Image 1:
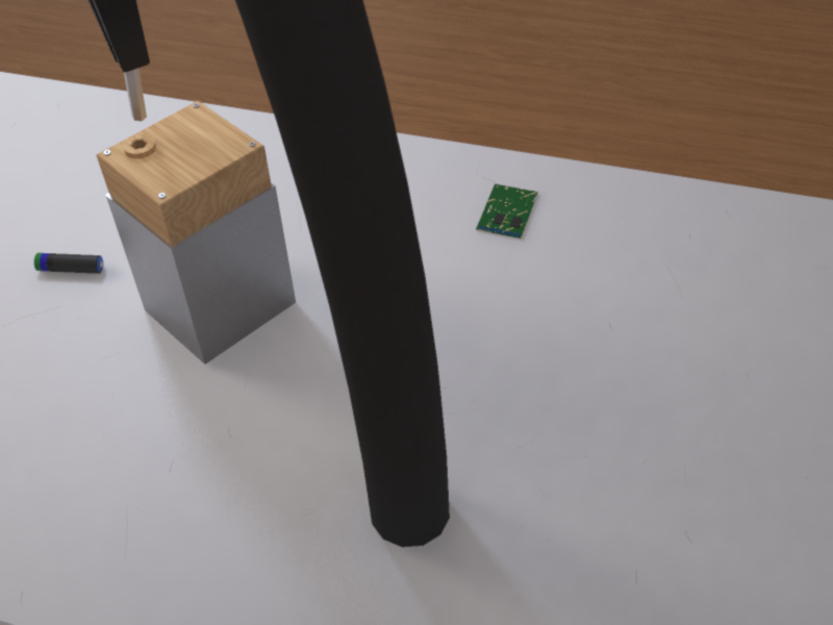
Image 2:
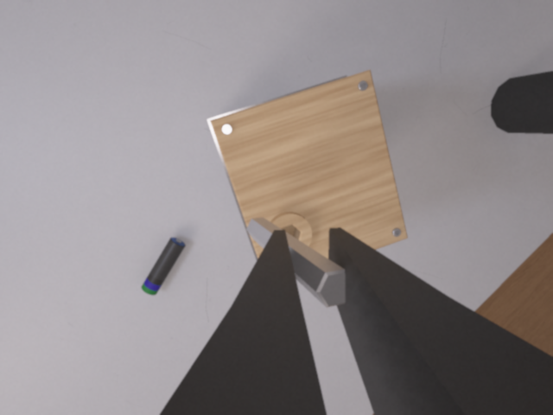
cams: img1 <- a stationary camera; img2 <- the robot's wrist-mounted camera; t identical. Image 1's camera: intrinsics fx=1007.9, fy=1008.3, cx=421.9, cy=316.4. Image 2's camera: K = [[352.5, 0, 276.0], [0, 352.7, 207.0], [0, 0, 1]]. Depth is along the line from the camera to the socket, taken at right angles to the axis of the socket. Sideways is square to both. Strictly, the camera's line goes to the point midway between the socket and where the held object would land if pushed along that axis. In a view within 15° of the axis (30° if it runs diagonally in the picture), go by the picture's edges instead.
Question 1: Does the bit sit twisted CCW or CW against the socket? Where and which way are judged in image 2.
It sits twisted 15° CW.

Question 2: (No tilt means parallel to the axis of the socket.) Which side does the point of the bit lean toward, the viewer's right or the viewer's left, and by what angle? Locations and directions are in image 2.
The viewer's left, 10°

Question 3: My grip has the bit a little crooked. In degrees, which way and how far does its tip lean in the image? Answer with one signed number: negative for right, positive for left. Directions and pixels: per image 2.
10°

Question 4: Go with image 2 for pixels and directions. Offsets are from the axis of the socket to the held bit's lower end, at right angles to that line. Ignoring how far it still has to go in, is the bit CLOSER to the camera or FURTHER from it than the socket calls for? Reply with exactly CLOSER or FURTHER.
CLOSER

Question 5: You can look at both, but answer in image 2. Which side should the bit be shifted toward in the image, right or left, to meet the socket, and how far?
Right, 11 mm

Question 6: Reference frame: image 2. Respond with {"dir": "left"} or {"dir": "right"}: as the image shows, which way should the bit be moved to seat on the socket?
{"dir": "right"}
